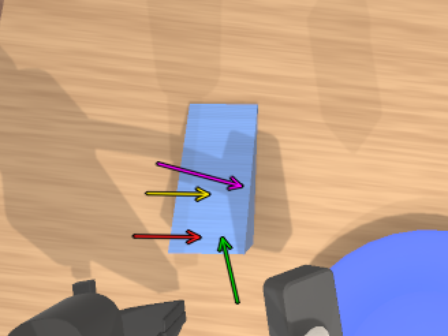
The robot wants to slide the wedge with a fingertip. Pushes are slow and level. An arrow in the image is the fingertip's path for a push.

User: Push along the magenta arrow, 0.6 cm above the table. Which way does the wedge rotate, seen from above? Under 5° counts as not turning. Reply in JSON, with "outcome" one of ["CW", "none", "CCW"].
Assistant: {"outcome": "CW"}
